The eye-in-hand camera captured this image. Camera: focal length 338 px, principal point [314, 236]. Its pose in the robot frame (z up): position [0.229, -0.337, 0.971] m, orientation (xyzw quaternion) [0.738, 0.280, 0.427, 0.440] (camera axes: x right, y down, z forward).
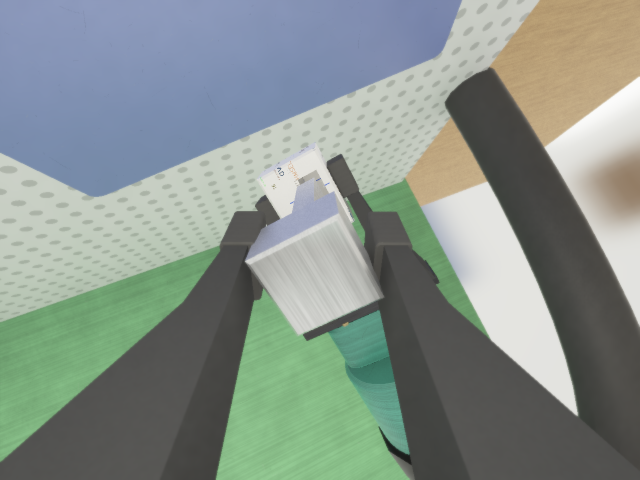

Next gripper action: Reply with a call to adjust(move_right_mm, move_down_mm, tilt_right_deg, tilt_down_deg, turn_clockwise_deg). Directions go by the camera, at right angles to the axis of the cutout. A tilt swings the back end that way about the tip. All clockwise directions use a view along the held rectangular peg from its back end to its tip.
adjust(0.4, 4.1, 0, 0, 0)
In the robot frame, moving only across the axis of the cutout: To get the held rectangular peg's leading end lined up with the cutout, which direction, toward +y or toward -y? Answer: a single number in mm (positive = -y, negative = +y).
2
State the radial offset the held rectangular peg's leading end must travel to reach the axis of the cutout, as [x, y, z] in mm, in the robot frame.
[1.7, -2.1, 3.2]
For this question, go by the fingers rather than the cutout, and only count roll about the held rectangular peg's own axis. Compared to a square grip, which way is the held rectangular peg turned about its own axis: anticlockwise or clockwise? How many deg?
Anticlockwise, 28.6°
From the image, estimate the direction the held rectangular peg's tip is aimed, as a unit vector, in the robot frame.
[0.80, -0.21, -0.57]
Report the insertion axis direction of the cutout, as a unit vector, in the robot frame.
[0.80, -0.20, -0.57]
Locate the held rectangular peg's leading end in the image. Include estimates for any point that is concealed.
[315, 199]
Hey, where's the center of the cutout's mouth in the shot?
[316, 192]
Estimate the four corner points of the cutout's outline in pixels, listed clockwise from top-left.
[297, 179], [316, 169], [334, 204], [316, 213]
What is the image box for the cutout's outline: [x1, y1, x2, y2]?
[297, 169, 334, 213]
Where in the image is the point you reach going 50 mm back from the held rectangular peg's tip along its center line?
[316, 246]
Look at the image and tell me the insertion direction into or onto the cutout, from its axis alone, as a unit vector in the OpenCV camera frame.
[0.00, -0.38, 0.92]
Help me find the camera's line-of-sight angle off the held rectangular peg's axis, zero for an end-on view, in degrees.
16.2°
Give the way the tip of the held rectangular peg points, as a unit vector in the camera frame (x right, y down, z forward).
[0.00, -0.38, 0.93]
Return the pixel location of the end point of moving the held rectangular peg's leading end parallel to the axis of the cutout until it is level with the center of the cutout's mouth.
[315, 184]
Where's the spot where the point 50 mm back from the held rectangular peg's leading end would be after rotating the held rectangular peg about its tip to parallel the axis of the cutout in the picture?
[315, 246]
